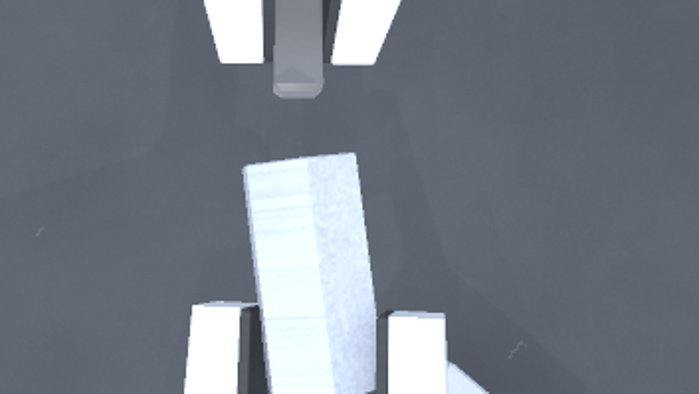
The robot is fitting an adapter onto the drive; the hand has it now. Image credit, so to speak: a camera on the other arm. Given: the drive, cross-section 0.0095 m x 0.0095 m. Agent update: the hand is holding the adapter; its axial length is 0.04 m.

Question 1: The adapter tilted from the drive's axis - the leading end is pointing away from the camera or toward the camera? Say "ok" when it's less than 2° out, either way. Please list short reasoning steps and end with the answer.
If it were straight, the adapter would be seen about 84° from end-on
It's seen about 88° from end-on
Its rear end leans 88 - 84 = 4° away from the camera, so its leading end points toward the camera
Answer: Toward
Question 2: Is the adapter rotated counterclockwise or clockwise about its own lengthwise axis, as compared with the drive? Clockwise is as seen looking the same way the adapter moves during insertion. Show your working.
Across its leading end, its midline runs from [245, 167] to [351, 152]
Matched to the drive, that would run from [239, 167] to [354, 153]
So it's rolled about 25° counterclockwise
Answer: Counterclockwise
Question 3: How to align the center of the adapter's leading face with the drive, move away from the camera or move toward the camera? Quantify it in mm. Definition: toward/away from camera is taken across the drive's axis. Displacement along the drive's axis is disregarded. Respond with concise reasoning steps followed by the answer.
Leading end at [297, 160], drive at [297, 94]
Gap along the axis ≈ 13.8 mm
Pushed straight on, it lands at [297, 85]
Its miss has a component of 9.4 px toward the camera
Scale that way ≈ 0.98 px/mm
Offset = 9.4 / 0.98 = 9.6 mm
Answer: Away, 9.6 mm
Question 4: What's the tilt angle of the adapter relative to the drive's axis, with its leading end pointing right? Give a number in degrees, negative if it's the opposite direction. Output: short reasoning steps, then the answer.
Leading end at [297, 160]
30 mm back along its center line: [317, 328]
If it were straight, that would be at [296, 331]
The difference has a component of 21.6 px right
At about 5.68 px/mm, that's 21.6 / 5.68 = 3.8 mm
Its rear end leans asin(3.8 / 30) = 7° that way, so its leading end points left
Answer: -7
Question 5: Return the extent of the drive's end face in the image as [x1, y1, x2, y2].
[277, 90, 318, 98]
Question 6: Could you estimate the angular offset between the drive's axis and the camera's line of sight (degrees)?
80°
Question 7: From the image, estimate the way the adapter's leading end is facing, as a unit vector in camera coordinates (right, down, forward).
[-0.12, -0.99, 0.09]
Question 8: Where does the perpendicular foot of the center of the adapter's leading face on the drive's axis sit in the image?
[297, 165]
